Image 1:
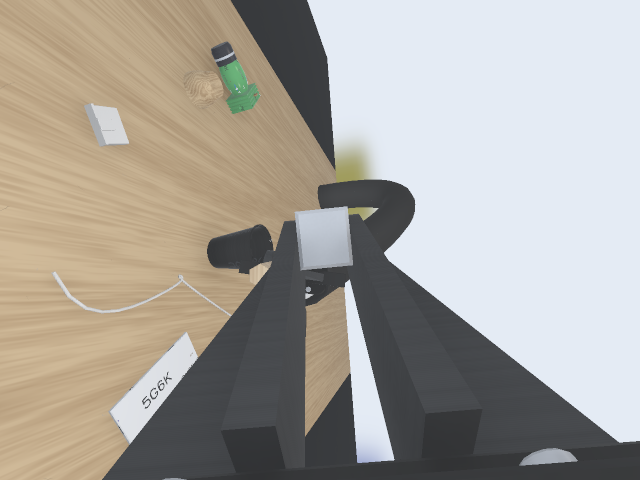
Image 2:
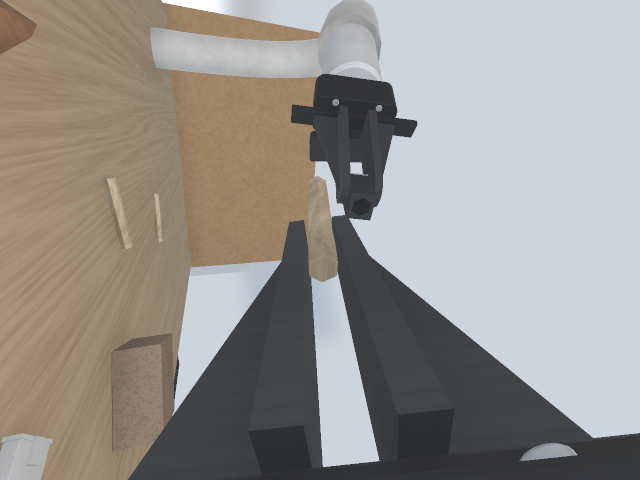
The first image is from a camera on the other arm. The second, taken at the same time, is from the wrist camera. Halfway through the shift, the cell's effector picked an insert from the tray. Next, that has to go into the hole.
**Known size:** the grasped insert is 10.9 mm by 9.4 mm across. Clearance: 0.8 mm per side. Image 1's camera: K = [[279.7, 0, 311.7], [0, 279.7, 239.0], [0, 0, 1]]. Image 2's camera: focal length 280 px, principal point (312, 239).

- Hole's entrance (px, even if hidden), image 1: (322, 236)
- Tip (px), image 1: (259, 275)
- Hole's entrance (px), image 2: (361, 207)
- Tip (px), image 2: (317, 185)
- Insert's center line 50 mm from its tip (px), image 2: (320, 228)
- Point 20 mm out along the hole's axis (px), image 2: (366, 224)
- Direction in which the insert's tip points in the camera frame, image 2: [-0.01, -0.52, 0.86]
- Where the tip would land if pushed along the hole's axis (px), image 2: (316, 179)
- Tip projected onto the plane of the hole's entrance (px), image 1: (256, 278)
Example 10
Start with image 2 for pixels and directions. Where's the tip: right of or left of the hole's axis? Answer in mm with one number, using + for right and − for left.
-22.6
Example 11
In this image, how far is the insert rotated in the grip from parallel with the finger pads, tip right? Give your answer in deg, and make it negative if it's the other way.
2
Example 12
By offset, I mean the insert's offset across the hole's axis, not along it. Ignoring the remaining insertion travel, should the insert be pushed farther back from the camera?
Yes.
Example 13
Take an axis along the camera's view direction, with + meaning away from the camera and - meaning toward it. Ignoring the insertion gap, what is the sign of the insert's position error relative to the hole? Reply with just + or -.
-
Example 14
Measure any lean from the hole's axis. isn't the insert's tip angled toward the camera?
no
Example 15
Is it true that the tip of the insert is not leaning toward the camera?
Yes
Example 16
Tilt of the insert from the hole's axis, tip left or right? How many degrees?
Left, 1°
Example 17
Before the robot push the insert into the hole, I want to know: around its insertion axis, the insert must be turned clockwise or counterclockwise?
Clockwise
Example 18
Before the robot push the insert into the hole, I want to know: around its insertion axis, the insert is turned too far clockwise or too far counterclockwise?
Too far counterclockwise
